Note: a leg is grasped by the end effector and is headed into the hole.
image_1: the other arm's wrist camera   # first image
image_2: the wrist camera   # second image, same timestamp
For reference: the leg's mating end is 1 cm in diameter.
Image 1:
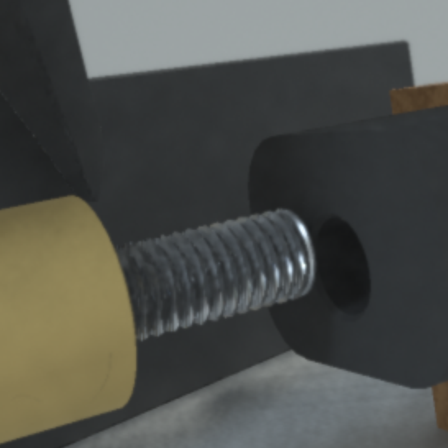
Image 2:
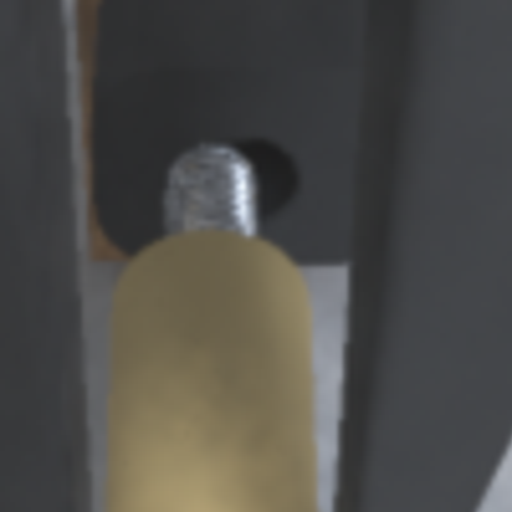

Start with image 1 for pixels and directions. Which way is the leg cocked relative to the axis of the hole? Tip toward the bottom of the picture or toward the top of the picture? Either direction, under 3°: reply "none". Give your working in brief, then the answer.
Tip at [293, 252]
30 mm back along its center line: [20, 319]
If it were straight, that would be at [20, 319]
The difference has a component of 0.0 px toward the top of the picture
At about 10.68 px/mm, that's 0.0 / 10.68 = 0.0 mm
Its rear end leans asin(0.0 / 30) = 0° that way
=> none

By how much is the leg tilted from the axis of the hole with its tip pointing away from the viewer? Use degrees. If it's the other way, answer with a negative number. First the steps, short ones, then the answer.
Tip at [293, 252]
30 mm back along its center line: [20, 319]
If it were straight, that would be at [20, 319]
The difference has a component of 0.0 px toward the viewer
At about 2.82 px/mm, that's 0.0 / 2.82 = 0.0 mm
Its rear end leans asin(0.0 / 30) = 0° that way
=> 0

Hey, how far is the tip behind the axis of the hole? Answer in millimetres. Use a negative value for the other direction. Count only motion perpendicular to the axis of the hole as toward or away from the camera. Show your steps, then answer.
Image 1: tip at [293, 252], hole at [338, 267]
Image 2: tip at [210, 181], hole at [250, 183]
Let g be the gap along the axis, d the offset away from image 1's camera, and s the offset downward in image 1
s ≈ -2.8 mm
In image 1 it looks 4.2 mm out along the axis: 0.86 g + 0.51 d + 0.01 s = 4.2
In image 2 it looks -4.5 mm across the axis (right is positive): -0.99 d + 0.15 s = -4.5
Solving: g = 2.5 mm, d = 4.1 mm
=> 4.1
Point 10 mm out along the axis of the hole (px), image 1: [256, 289]
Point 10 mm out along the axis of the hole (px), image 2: [251, 237]
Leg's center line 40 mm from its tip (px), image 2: [211, 421]
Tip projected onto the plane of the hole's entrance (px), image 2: [210, 168]
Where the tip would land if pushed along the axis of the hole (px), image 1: [313, 247]
